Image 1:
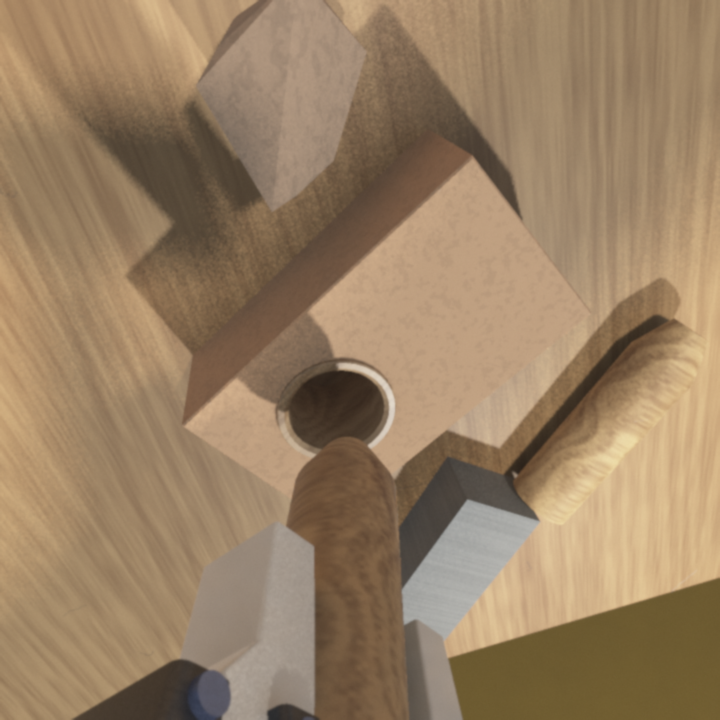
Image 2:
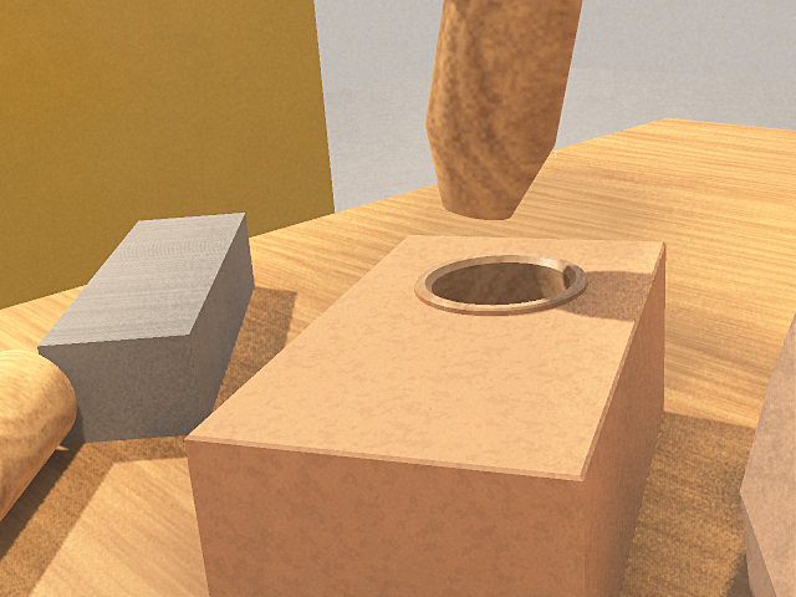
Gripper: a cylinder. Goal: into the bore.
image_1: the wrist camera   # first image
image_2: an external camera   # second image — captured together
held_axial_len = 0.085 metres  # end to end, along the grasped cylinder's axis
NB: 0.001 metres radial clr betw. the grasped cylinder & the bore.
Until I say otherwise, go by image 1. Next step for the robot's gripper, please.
Swing the cylinder's back end 9° right and 8° farther from the camera, pivoting on its tip. Move the cylinder 5.8 mm closer to the camera. Then push it straight in.
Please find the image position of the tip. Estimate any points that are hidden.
(347, 459)
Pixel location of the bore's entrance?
(337, 414)
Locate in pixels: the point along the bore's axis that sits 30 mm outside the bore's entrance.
(354, 487)
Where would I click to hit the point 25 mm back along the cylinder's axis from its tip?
(343, 521)
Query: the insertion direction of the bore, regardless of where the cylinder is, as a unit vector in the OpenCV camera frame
[-0.17, -0.49, 0.85]
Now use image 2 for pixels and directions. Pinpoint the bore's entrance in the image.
(500, 278)
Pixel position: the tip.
(477, 209)
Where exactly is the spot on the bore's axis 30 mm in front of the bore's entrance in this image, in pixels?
(493, 123)
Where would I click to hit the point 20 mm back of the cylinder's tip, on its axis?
(494, 107)
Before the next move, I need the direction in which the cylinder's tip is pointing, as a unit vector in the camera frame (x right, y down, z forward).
[-0.14, 0.93, 0.34]
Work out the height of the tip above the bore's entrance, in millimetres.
12.7
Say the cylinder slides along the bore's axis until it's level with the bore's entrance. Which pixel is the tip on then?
(480, 272)
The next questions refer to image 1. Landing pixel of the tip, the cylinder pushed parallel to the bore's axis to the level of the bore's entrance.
(341, 430)
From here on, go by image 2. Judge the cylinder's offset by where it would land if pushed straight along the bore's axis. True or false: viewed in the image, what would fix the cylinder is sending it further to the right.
True
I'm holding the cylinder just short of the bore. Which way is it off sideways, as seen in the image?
Left.
